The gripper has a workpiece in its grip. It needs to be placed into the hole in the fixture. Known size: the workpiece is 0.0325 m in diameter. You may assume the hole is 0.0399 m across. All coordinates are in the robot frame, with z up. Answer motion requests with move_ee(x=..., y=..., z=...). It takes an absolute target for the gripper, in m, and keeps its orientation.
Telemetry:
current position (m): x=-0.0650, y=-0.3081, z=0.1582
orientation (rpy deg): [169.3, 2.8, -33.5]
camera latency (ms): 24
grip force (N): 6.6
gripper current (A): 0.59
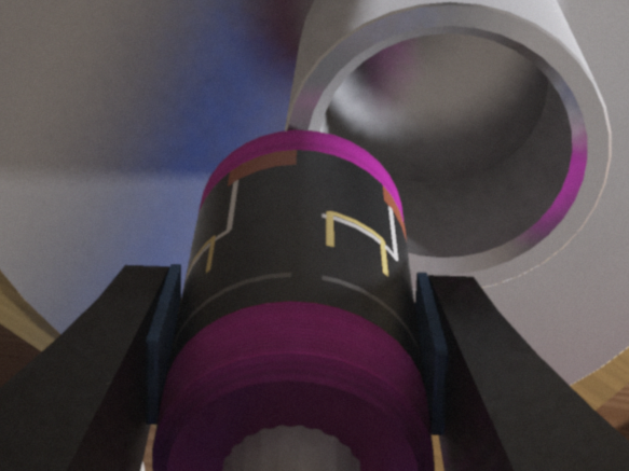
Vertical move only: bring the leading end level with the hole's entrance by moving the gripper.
move_ee(x=-0.0650, y=-0.3081, z=0.1563)

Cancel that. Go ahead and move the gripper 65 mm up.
move_ee(x=-0.0650, y=-0.3081, z=0.2232)
